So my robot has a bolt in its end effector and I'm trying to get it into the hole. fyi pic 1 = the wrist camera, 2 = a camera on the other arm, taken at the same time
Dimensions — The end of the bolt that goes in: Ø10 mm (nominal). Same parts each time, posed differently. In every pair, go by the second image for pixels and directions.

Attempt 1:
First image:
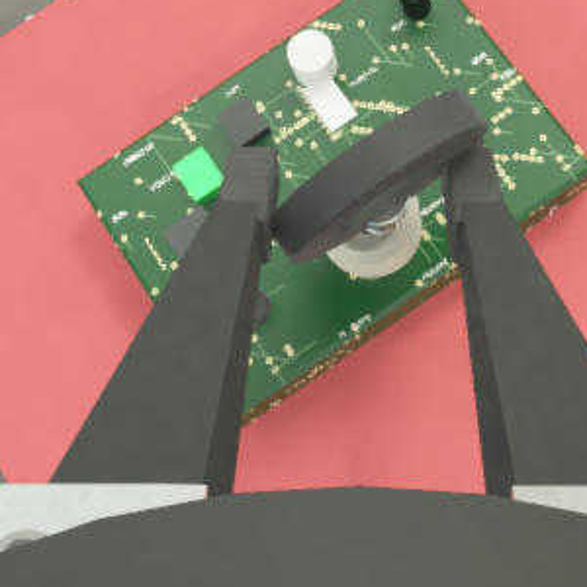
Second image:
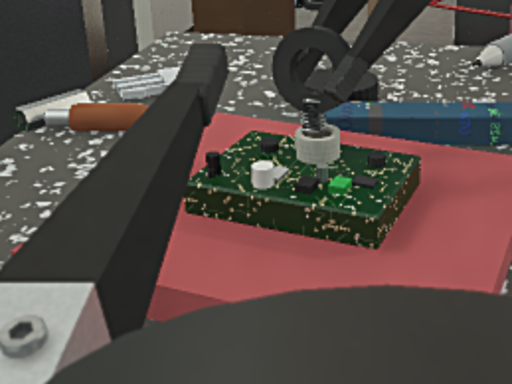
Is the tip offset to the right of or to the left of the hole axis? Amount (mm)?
Left, 1.6 mm
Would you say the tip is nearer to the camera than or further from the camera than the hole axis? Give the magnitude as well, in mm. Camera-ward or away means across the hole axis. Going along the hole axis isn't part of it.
Further, 1.1 mm
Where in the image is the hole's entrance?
(317, 131)
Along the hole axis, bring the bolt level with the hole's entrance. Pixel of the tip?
(313, 130)
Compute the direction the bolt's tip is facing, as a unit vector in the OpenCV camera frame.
[-0.03, 0.97, 0.22]

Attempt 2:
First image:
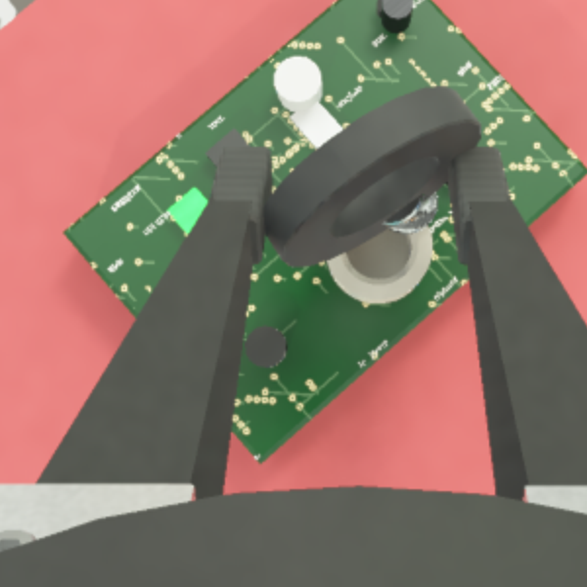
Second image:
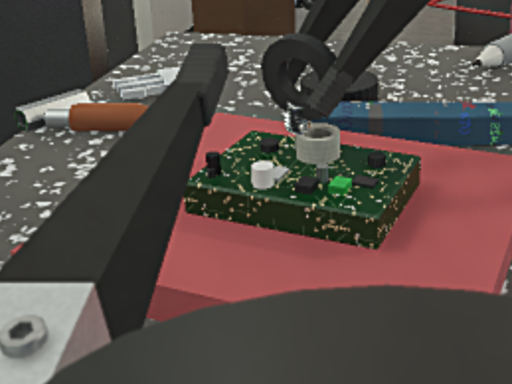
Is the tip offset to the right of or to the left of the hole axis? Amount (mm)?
Left, 7.9 mm
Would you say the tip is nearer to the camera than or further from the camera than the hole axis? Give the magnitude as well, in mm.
Further, 1.7 mm
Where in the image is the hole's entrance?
(317, 131)
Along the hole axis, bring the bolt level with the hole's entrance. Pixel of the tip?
(297, 130)
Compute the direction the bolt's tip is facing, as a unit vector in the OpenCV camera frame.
[-0.16, 0.82, 0.55]

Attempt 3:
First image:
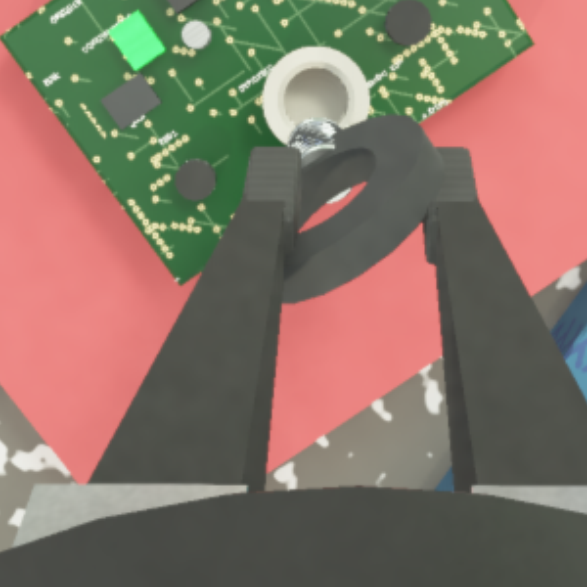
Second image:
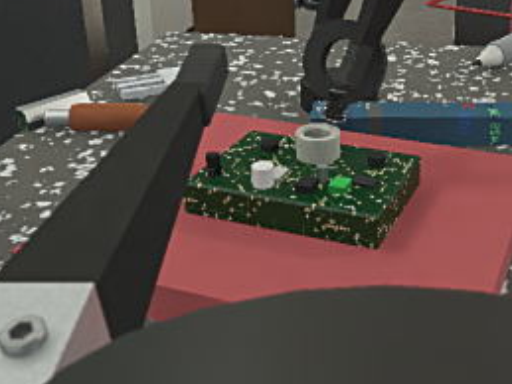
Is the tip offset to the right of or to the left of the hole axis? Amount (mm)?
Right, 5.8 mm
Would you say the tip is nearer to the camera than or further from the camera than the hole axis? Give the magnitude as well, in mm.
Further, 3.8 mm
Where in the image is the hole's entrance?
(317, 131)
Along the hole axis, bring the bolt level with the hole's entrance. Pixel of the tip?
(332, 127)
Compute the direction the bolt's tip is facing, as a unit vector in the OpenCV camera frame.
[-0.22, 0.97, 0.13]
